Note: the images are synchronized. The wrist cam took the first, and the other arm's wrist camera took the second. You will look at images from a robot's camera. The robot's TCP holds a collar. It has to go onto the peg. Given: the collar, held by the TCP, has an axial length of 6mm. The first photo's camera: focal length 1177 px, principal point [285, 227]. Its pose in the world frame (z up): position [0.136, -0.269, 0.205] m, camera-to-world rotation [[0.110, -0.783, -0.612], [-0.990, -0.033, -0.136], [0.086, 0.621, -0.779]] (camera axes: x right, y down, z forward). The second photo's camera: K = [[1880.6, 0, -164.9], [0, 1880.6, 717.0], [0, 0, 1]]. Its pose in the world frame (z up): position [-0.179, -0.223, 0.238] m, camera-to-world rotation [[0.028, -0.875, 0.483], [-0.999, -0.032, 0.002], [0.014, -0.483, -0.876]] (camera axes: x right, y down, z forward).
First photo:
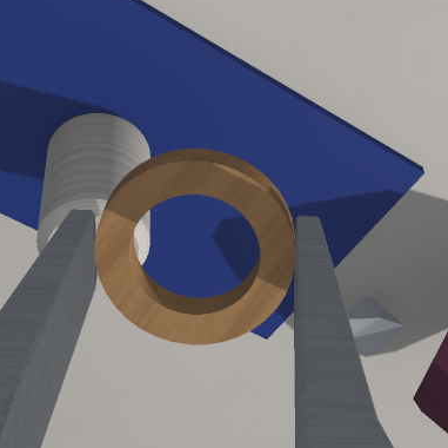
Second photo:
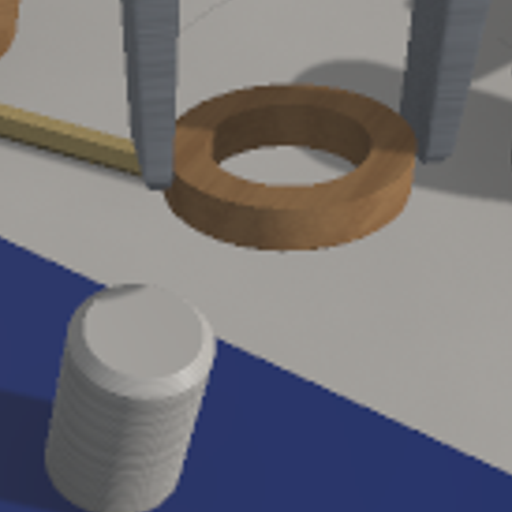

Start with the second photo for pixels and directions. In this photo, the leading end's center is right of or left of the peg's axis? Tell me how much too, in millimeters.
13.6 mm right

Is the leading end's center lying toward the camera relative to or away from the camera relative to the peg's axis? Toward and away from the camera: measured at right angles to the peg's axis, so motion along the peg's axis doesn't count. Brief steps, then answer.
The second photo: leading end at [285, 186], peg at [143, 330]
The first photo: leading end at [197, 240], peg at [93, 250]
Let g be the gap along the axis, d the offset away from the second photo's camera, and s the offset to the right in the second photo
s ≈ 13.6 mm
In the second photo it looks 22.7 mm out along the axis: 0.66 g + 0.75 d - 0.03 s = 22.7
In the first photo it looks -2.7 mm out along the axis: 0.64 g - 0.75 d + 0.17 s = -2.7
Solving: g = 13.9 mm, d = 18.6 mm
Final answer: Away

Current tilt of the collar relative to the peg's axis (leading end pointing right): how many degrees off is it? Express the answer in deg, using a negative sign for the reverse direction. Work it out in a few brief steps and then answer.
Leading end at [285, 186]
10 mm back along its center line: [291, 119]
If it were straight, that would be at [302, 131]
The difference has a component of 13.7 px left
At about 7.63 px/mm, that's 13.7 / 7.63 = 1.8 mm
Its back end leans asin(1.8 / 10) = 10° that way, so its leading end points right
Final answer: 10

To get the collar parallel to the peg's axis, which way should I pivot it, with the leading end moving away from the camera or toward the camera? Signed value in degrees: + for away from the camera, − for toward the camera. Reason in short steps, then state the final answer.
If it were straight, the collar would be seen about 46° from end-on
It's seen about 60° from end-on
Its back end leans 60 - 46 = 14° away from the camera, so its leading end points toward the camera
Final answer: 14
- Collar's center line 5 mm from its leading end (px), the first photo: [195, 252]
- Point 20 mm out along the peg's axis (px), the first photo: [88, 324]
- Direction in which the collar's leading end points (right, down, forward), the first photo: [0.00, -0.38, 0.92]
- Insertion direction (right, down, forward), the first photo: [-0.09, -0.62, 0.78]
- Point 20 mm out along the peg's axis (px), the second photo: [167, 229]
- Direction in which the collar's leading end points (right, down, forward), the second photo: [0.09, 0.70, 0.71]
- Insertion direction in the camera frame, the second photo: [-0.01, 0.48, 0.88]
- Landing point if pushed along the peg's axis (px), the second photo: [263, 257]
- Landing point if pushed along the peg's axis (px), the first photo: [195, 191]
